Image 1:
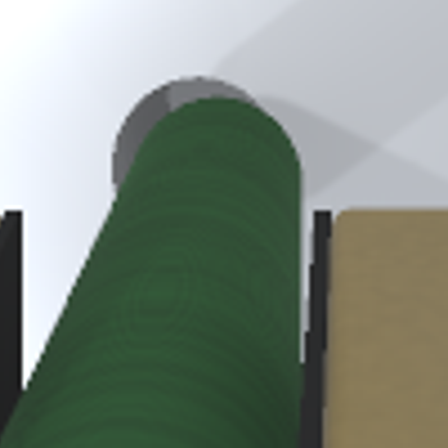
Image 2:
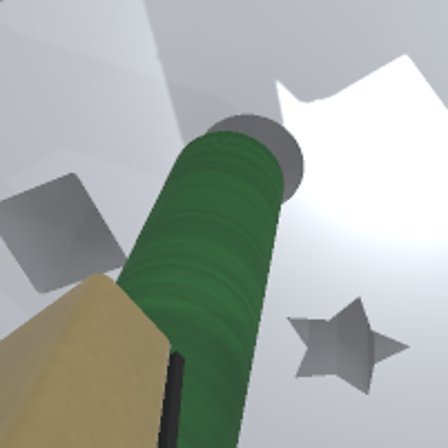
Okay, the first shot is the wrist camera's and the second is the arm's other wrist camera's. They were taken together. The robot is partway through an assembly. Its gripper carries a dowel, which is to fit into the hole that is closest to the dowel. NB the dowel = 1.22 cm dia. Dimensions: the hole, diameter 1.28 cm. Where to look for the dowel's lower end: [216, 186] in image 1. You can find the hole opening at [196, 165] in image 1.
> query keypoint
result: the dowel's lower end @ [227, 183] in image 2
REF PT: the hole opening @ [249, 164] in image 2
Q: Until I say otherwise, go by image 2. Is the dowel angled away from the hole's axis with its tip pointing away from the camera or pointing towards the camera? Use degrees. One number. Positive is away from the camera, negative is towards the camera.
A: 3
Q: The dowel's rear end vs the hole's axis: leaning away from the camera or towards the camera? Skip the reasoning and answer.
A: Towards
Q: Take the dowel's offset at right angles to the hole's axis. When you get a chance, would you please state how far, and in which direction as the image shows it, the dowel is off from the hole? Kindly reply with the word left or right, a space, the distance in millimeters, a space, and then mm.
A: left 1.7 mm
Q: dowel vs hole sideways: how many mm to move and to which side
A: 1.7 mm, right
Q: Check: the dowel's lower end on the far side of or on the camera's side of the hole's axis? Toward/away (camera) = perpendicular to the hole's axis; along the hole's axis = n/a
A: Camera's side
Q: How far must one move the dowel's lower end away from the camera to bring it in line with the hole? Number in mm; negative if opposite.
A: 1.3
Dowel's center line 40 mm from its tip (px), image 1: [172, 378]
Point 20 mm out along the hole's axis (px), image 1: [166, 220]
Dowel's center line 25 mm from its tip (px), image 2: [184, 312]
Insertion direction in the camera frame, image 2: [0.17, -0.45, 0.88]
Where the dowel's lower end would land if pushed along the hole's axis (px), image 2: [238, 150]
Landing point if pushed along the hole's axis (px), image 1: [225, 165]
